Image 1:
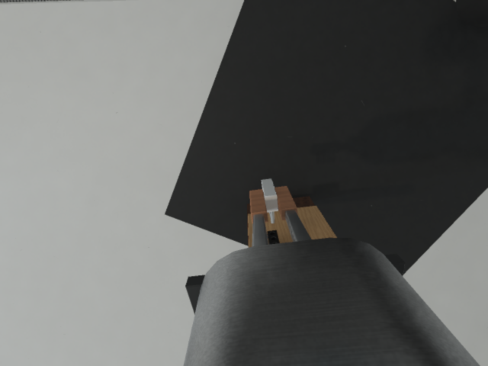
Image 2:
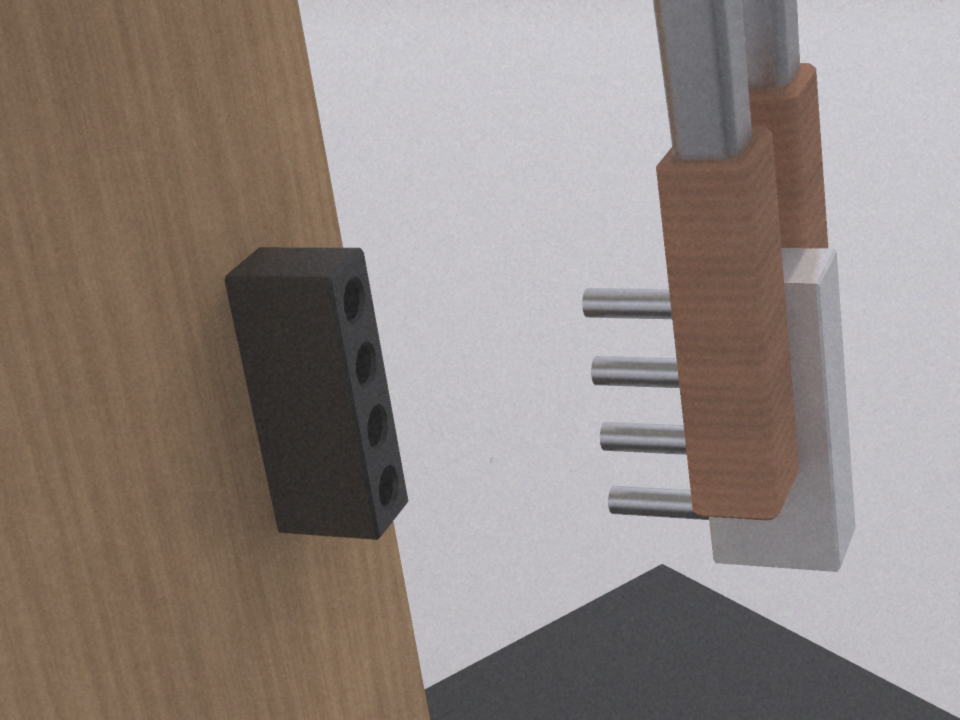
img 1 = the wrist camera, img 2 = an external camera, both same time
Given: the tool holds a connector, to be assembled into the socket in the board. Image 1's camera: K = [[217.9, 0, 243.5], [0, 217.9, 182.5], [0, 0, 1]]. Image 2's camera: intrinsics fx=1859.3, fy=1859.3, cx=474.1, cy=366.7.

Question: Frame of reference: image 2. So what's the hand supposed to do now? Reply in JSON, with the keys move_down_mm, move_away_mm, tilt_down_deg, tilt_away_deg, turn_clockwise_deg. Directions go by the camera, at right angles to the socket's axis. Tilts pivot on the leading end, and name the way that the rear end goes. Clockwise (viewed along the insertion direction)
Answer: {"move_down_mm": 0.2, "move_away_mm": 0.3, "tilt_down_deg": 0, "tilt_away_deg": 0, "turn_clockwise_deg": 0}
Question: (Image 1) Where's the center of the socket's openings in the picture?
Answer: [273, 241]
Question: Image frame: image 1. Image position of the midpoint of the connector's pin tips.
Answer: [271, 214]
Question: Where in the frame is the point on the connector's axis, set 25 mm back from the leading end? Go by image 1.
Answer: [268, 187]
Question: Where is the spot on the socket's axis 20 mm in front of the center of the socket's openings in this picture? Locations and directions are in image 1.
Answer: [271, 222]
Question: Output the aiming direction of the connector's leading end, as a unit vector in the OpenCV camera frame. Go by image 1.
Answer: [0.14, 0.92, 0.38]
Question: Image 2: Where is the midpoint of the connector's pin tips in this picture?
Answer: [600, 403]
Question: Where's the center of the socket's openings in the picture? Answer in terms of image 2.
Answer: [372, 396]
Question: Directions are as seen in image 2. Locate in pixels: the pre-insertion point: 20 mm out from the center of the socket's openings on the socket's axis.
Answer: [535, 402]
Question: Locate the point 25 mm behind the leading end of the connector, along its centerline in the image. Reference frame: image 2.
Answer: [828, 412]
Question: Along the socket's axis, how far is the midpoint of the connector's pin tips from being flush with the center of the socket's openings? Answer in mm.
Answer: 27.6 mm
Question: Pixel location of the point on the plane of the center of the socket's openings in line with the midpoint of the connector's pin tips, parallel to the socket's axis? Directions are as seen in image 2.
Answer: [371, 394]
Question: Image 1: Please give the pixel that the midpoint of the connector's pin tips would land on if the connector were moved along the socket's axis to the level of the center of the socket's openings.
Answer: [274, 241]
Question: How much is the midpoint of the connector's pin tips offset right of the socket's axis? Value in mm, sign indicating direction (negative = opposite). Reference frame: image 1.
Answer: 0.2
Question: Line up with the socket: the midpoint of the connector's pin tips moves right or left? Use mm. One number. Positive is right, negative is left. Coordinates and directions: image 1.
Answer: -0.2
